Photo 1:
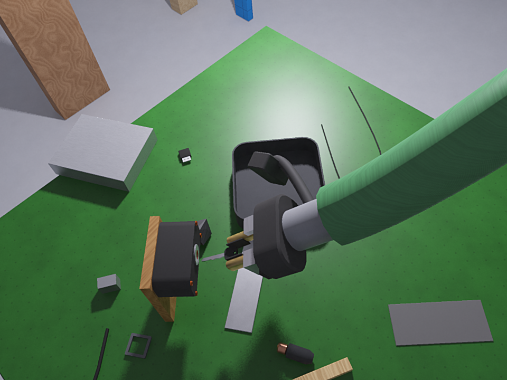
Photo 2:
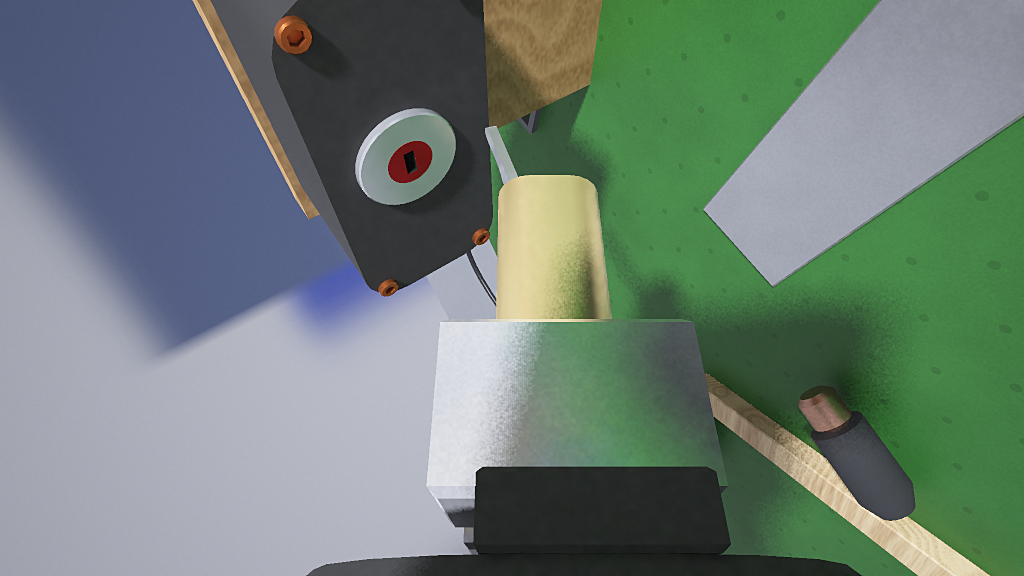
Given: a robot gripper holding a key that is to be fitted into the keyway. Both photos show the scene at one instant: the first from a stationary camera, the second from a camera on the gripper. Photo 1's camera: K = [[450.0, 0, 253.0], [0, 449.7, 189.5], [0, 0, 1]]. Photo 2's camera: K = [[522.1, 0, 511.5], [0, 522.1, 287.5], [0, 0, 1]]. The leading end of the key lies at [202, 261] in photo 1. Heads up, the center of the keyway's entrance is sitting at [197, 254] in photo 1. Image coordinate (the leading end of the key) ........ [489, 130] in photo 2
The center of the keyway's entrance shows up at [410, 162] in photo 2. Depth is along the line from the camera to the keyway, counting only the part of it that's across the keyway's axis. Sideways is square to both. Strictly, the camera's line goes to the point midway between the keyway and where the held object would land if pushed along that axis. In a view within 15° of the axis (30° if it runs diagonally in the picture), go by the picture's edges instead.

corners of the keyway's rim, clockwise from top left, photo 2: [403, 154], [413, 150], [417, 169], [407, 174]
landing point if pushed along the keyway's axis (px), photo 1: [200, 261]
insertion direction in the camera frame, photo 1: [-1.00, 0.04, 0.06]
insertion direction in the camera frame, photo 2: [-0.58, -0.69, 0.43]
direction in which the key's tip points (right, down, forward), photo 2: [-0.27, -0.78, 0.57]
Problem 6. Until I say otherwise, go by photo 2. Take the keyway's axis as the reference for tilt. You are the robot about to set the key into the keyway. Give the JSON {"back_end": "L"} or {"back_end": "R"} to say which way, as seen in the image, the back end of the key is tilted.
{"back_end": "L"}
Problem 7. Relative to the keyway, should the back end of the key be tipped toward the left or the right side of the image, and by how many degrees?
Toward the right side, 16 degrees
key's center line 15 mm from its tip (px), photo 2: [505, 168]
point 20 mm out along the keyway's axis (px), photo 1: [212, 254]
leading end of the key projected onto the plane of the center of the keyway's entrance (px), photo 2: [484, 124]
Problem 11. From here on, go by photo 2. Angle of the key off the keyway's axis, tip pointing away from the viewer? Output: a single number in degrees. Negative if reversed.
12
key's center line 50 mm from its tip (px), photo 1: [236, 252]
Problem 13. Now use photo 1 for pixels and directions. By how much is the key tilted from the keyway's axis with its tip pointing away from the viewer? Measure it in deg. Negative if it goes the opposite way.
16
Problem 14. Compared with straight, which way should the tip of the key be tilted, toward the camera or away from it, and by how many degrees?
Toward the camera, 16°
